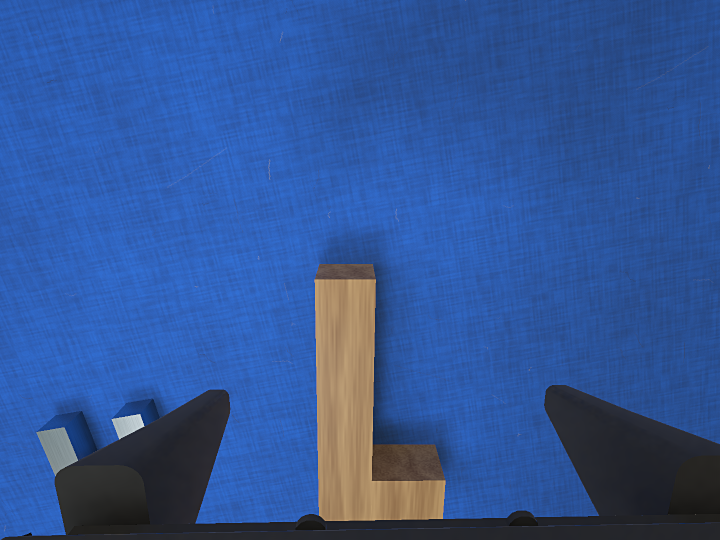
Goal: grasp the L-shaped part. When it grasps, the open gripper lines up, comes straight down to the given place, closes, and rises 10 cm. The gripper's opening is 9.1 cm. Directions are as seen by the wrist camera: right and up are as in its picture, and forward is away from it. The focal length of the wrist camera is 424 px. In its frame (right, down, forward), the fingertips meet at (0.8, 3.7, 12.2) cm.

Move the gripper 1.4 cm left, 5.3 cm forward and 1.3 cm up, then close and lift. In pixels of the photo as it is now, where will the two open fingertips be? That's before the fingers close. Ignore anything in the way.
(236, 329) and (456, 327)

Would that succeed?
No

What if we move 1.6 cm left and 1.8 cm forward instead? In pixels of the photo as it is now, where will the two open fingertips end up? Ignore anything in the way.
(196, 384) and (471, 381)

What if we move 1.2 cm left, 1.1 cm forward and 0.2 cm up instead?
(201, 384) and (490, 380)

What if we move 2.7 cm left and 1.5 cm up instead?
(137, 350) and (453, 346)
